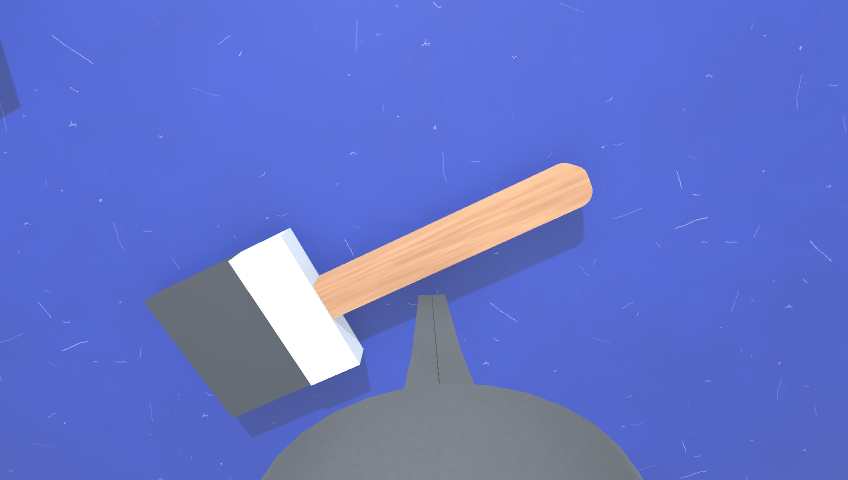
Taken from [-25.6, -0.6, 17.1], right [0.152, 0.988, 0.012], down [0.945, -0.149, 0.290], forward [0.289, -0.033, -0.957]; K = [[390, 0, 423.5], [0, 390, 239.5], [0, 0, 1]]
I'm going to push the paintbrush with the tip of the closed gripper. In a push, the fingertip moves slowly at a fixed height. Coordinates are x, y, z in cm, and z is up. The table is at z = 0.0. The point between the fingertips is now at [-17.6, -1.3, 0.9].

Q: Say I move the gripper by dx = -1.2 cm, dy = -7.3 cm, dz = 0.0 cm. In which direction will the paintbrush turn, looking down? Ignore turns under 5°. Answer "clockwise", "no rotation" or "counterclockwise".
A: no rotation
